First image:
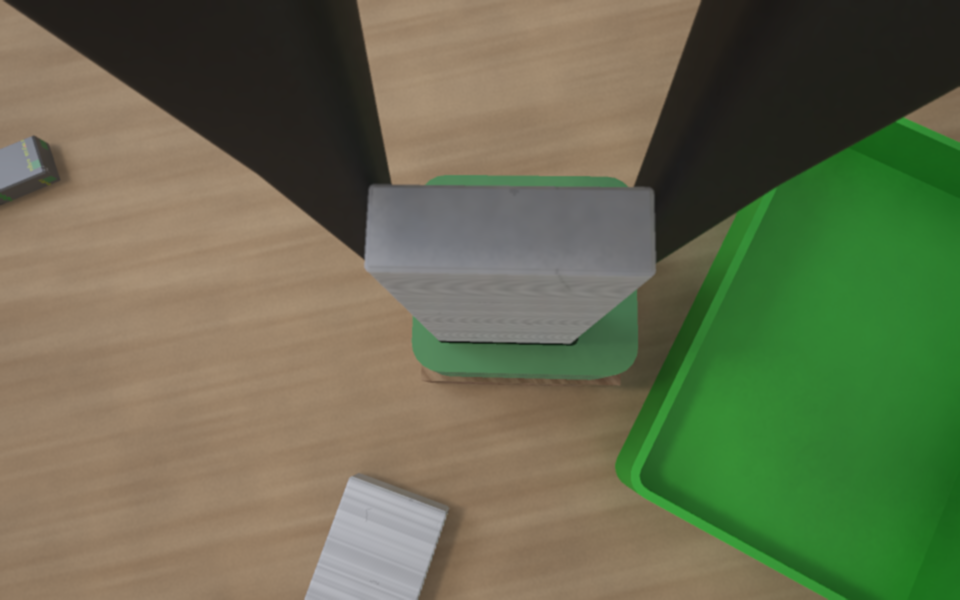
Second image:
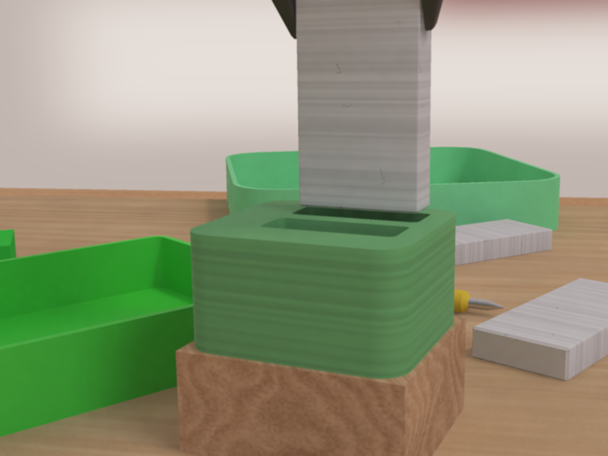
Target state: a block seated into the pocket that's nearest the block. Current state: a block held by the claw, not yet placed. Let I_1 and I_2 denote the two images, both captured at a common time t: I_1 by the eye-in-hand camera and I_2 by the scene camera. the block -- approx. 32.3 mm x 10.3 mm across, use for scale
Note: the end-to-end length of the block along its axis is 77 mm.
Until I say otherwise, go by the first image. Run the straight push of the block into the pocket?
Yes. It's lined up and straight, so slide it straight in.
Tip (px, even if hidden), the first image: (504,320)
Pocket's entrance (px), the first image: (507,318)
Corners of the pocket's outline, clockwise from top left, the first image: (438,292), (578,294), (578,346), (436,342)
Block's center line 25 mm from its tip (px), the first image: (505,304)
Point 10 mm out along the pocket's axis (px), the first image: (507,312)
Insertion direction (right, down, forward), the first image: [0.04, 0.17, 0.98]
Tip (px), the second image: (363,206)
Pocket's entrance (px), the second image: (360,213)
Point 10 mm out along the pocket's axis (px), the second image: (360,175)
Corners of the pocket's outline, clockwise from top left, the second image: (289,213), (309,205), (432,213), (417,222)
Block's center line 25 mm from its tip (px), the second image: (363,109)
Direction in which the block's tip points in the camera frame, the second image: [0.02, 0.98, 0.20]
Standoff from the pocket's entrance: 2 mm
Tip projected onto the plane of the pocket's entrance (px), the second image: (363,213)
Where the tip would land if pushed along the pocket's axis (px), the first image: (504,321)
